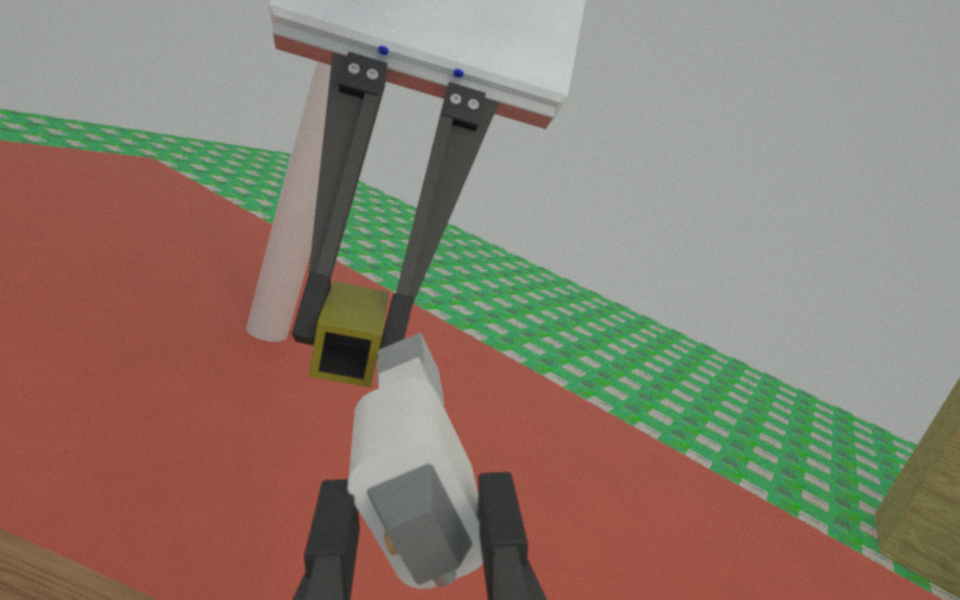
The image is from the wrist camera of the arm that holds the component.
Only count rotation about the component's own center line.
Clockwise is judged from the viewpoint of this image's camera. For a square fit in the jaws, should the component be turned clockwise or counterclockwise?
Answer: clockwise
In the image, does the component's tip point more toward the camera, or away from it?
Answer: away
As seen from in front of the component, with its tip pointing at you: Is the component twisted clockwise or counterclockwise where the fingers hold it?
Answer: clockwise
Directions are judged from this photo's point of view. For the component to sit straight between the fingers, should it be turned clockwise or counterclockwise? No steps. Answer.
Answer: clockwise
